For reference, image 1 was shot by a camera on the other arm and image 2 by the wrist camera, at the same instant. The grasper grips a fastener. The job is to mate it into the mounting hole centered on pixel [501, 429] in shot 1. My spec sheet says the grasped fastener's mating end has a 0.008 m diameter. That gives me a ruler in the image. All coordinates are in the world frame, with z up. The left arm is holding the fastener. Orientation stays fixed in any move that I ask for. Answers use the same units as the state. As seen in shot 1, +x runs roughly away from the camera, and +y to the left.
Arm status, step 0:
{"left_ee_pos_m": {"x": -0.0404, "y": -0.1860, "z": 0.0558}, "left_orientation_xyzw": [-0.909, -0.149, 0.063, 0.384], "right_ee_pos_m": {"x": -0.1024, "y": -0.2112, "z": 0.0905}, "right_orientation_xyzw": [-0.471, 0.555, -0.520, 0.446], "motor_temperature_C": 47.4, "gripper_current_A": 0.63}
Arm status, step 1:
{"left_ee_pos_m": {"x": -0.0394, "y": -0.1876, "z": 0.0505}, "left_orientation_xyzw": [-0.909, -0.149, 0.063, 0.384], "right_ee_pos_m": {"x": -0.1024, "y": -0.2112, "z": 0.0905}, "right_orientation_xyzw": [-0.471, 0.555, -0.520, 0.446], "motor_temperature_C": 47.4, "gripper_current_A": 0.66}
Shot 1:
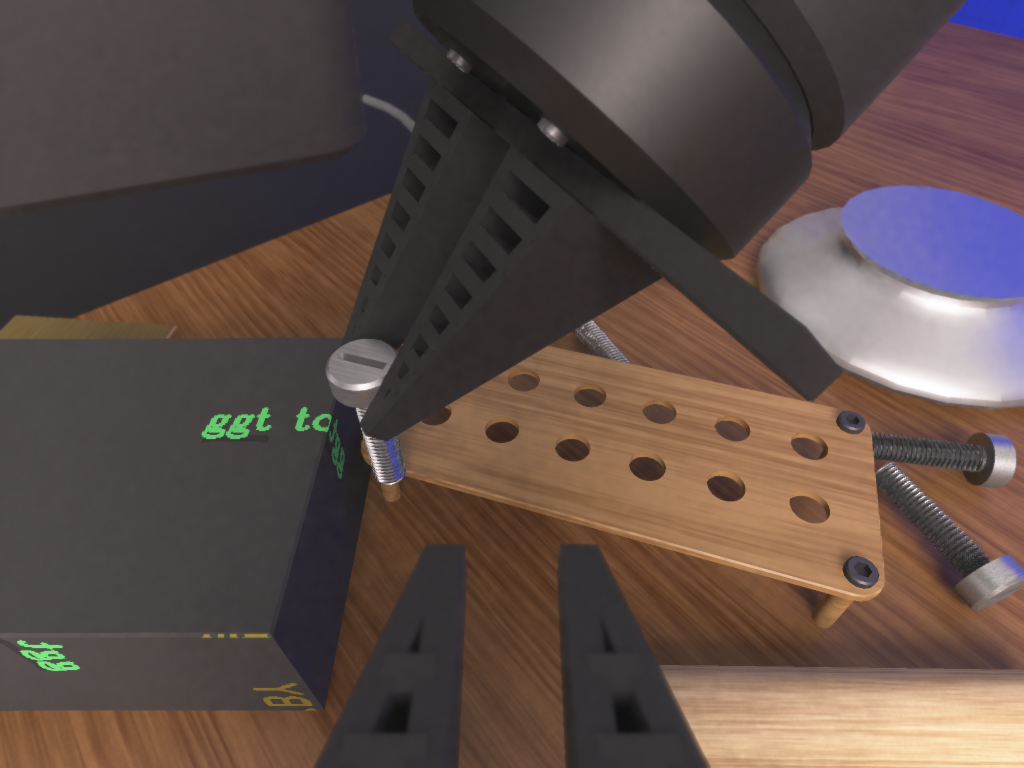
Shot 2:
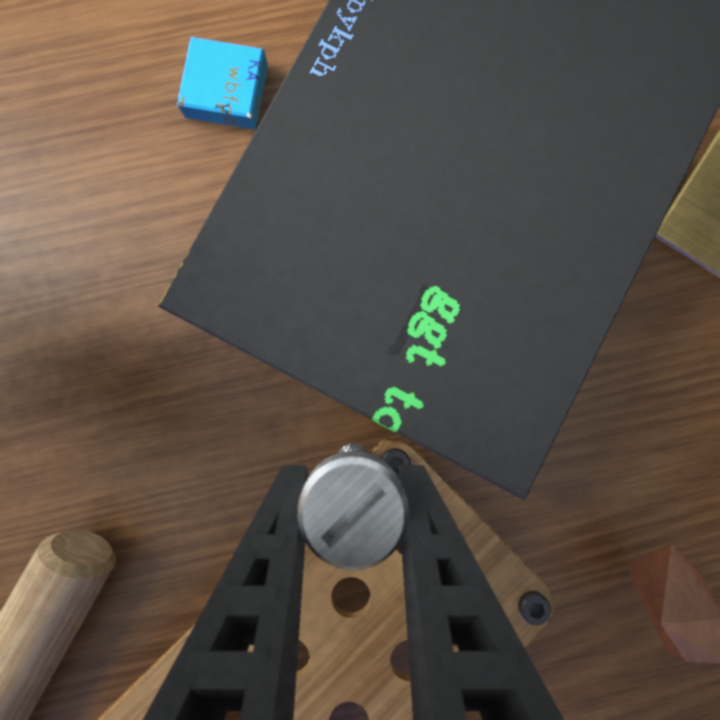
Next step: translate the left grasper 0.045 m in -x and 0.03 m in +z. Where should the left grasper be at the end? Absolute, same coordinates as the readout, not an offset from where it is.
{"x": -0.0844, "y": -0.1876, "z": 0.0805}
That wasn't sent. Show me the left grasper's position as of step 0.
{"x": -0.0404, "y": -0.1860, "z": 0.0558}
